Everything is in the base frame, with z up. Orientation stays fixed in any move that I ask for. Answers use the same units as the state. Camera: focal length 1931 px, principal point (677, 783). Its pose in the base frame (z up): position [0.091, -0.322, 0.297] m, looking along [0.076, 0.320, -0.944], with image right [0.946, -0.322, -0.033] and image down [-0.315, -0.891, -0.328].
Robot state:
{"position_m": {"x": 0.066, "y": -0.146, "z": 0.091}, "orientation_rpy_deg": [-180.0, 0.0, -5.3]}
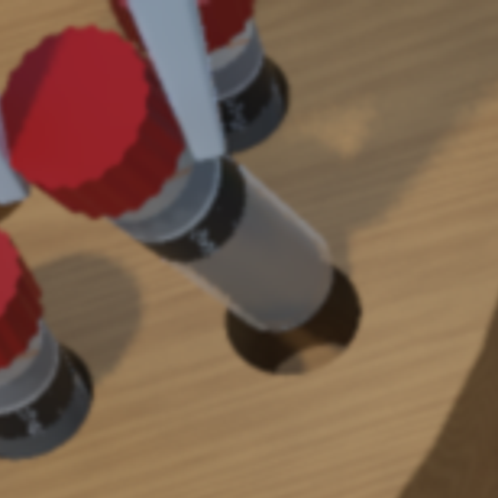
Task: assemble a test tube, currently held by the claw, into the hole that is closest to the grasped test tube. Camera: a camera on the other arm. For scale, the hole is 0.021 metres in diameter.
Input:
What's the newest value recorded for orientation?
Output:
[-180.0, 0.0, -5.3]
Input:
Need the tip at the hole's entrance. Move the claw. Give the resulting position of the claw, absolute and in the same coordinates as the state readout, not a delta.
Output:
{"x": 0.066, "y": -0.150, "z": 0.087}
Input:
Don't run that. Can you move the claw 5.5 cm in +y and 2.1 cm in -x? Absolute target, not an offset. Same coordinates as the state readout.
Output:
{"x": 0.045, "y": -0.091, "z": 0.091}
